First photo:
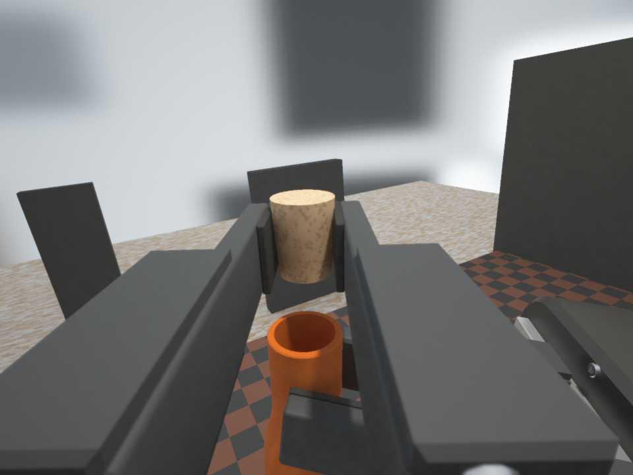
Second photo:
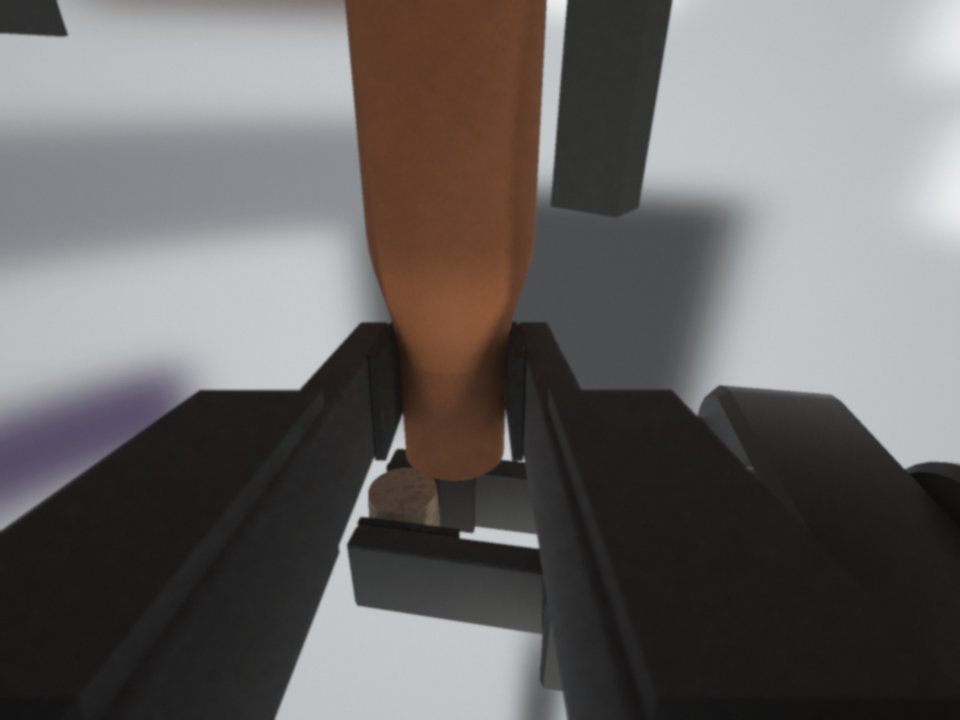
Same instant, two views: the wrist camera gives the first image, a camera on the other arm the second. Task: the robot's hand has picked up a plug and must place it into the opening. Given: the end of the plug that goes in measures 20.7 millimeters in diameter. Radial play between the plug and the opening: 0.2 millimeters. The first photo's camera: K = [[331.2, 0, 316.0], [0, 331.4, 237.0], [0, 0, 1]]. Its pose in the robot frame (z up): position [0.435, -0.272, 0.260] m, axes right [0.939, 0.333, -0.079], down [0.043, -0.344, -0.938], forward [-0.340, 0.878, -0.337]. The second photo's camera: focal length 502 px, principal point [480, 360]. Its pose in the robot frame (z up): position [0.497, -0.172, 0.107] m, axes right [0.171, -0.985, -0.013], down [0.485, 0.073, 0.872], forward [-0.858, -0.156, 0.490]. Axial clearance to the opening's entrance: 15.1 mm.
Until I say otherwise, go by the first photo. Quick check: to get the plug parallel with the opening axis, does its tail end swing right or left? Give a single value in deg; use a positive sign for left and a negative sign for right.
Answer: -1.0
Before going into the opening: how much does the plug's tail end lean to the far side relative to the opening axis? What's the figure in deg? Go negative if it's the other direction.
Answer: 0.4
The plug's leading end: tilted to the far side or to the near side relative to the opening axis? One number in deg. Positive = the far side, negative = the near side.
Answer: -0.4
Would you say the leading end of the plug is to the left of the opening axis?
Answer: no
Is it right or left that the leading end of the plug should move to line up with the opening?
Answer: left
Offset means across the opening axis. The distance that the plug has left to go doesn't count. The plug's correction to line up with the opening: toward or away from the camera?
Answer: Toward
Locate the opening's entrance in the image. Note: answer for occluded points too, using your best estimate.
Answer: [304, 331]
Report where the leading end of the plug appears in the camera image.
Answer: [305, 271]
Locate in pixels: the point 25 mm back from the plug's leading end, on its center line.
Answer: [302, 205]
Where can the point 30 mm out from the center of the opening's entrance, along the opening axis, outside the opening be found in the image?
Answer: [302, 250]
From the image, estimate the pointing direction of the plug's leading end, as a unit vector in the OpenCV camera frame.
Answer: [0.03, 0.94, 0.35]
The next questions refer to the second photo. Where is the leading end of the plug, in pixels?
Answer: [402, 489]
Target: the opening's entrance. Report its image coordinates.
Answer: [455, 449]
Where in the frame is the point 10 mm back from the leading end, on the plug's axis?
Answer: [404, 516]
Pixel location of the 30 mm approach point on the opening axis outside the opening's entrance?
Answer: [456, 535]
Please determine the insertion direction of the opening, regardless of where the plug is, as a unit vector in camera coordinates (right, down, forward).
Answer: [0.01, -0.90, -0.43]
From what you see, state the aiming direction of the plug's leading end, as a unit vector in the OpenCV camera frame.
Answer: [0.01, -0.89, -0.45]
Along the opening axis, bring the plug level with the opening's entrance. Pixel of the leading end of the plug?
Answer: [398, 444]
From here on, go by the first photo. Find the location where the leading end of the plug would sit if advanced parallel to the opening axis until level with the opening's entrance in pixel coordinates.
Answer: [306, 306]
